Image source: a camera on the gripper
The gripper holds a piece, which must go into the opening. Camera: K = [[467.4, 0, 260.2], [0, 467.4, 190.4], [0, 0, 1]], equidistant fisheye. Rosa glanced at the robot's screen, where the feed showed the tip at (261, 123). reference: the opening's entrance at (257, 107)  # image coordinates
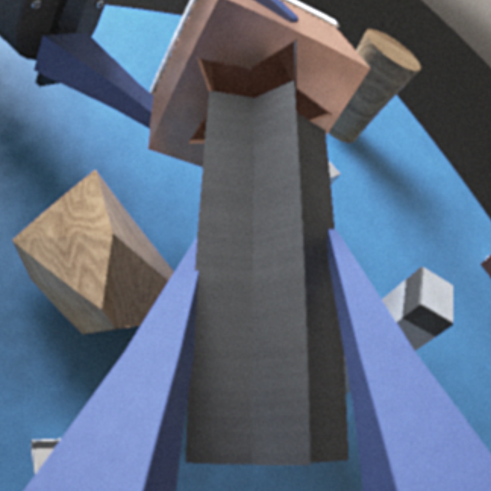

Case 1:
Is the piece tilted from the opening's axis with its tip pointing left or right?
right
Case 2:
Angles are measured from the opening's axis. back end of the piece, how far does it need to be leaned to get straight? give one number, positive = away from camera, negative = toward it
-18°
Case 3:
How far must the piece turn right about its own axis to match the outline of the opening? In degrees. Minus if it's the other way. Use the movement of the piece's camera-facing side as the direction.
3
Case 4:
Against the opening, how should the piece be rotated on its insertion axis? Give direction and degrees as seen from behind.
Clockwise 3°
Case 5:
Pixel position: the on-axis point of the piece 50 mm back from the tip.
(260, 258)
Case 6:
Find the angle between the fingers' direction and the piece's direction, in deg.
33°
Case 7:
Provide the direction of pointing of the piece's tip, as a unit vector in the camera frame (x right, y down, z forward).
[0.00, -0.85, 0.53]
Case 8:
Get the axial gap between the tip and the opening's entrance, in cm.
1.17 cm
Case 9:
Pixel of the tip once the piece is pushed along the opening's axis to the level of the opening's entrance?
(256, 107)
